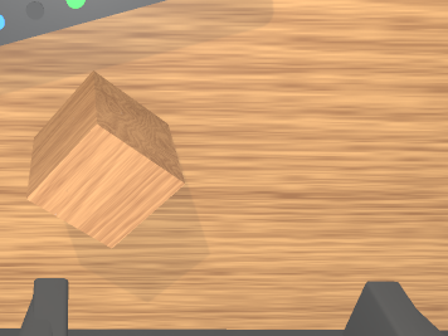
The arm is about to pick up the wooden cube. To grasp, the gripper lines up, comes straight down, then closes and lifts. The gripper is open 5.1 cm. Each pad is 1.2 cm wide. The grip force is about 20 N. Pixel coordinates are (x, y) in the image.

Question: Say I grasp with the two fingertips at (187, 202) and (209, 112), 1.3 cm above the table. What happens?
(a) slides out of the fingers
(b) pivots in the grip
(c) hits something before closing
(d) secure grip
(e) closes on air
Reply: e
